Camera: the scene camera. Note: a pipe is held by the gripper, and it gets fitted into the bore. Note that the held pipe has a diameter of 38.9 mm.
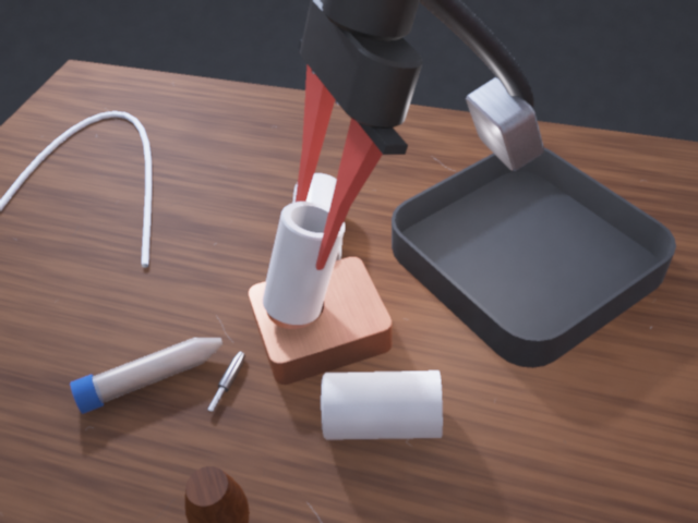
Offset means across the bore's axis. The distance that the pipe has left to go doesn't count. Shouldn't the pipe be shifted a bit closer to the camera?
No
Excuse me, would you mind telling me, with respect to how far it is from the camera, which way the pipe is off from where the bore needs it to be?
Too near the camera
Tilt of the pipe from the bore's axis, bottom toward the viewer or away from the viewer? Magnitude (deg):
Toward, 6.7°
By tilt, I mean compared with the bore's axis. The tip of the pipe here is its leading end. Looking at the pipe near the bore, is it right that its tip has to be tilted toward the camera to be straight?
No
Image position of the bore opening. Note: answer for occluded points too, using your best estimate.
(295, 305)
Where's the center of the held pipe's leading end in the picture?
(291, 304)
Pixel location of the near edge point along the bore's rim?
(299, 328)
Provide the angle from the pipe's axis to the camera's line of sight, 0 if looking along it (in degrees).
49.6°
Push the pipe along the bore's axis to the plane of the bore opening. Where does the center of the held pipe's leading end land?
(292, 310)
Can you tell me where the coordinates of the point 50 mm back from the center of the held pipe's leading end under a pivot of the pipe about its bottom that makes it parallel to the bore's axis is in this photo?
(282, 251)
